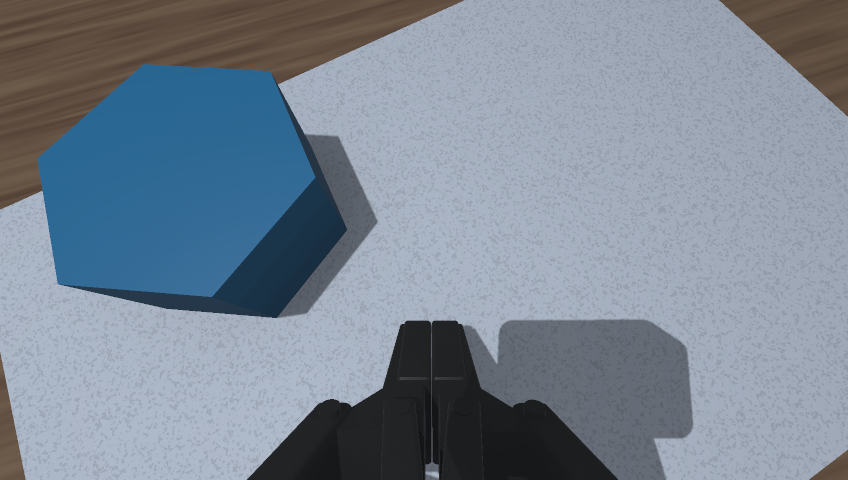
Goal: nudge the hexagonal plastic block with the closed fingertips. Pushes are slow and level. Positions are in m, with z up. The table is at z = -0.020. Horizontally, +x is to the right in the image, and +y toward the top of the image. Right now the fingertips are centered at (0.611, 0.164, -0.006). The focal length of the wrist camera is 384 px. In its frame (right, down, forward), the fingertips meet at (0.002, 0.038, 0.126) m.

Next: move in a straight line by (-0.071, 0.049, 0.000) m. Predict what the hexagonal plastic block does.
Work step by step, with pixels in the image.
The push goes from (431, 356) to (238, 219).
In the image, it goes mostly left.
The center of mass is at (214, 199). Projected to the push's height, it's at (227, 209).
The push's line passes through the center of mass.
Pushing left, through the center of mass, slides it with almost no turn.
Answer: It slides along with almost no turn.
